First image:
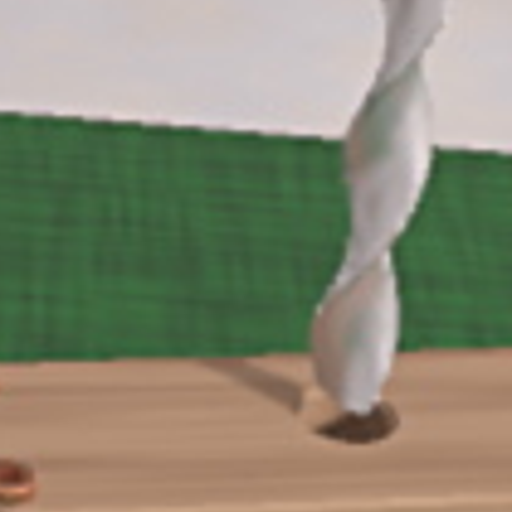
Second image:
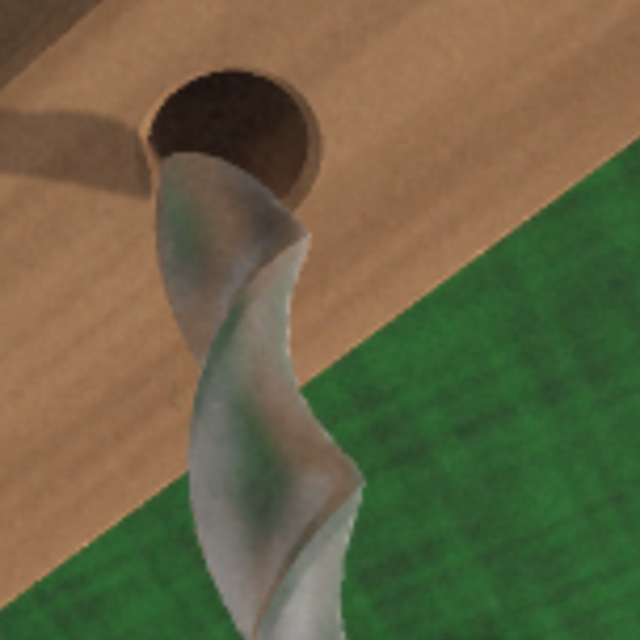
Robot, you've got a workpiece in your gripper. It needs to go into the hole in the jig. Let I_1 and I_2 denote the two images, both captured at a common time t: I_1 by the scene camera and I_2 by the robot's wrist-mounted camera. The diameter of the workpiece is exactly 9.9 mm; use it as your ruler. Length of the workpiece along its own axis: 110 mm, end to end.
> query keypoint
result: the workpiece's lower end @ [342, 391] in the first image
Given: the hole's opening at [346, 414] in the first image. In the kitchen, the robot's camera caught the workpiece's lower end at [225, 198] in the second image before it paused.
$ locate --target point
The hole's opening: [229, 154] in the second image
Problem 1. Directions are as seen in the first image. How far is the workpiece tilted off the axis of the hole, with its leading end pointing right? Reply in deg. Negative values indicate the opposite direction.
-1
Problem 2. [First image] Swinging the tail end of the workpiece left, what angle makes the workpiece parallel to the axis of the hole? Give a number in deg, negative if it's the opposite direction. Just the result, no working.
1
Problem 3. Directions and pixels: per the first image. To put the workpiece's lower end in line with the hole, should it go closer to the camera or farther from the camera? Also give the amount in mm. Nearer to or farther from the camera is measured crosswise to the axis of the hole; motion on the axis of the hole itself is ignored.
1 mm farther
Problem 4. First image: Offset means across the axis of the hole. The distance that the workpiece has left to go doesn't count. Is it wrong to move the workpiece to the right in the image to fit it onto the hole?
No
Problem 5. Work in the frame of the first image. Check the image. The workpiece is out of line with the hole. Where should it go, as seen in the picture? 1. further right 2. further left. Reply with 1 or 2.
1
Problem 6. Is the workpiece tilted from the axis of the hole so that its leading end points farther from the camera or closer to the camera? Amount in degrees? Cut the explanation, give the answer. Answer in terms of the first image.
1° closer
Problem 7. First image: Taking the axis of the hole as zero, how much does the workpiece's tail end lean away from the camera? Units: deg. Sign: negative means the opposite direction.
1
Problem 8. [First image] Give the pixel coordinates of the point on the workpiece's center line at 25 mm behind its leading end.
[376, 206]
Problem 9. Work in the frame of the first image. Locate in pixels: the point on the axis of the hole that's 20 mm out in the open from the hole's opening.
[370, 270]
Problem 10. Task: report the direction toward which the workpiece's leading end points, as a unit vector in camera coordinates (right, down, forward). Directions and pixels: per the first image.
[-0.07, 0.89, 0.46]
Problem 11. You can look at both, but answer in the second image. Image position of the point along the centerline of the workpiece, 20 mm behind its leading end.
[257, 379]
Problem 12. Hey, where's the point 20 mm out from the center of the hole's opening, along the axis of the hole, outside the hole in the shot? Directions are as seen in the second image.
[260, 337]
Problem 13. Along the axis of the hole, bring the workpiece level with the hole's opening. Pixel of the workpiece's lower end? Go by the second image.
[220, 167]
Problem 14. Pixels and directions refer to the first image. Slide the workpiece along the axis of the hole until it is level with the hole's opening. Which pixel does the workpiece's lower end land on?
[338, 416]
